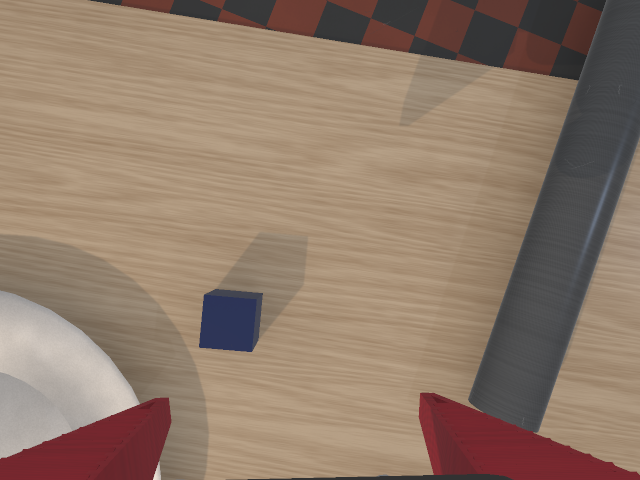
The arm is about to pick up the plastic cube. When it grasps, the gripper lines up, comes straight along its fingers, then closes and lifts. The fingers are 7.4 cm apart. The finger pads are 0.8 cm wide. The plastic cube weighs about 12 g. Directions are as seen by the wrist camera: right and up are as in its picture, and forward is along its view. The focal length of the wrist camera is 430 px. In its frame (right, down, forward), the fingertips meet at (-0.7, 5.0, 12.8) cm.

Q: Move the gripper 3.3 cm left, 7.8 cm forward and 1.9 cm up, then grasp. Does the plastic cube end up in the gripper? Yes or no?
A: Yes

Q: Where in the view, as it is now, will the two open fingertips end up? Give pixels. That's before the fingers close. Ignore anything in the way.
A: (157, 305) and (312, 302)

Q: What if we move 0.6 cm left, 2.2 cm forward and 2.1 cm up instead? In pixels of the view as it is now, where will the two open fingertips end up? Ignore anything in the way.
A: (175, 325) and (387, 321)

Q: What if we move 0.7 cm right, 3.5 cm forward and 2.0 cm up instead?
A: (221, 321) and (417, 318)

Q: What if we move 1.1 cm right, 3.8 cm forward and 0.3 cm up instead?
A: (233, 364) and (425, 361)
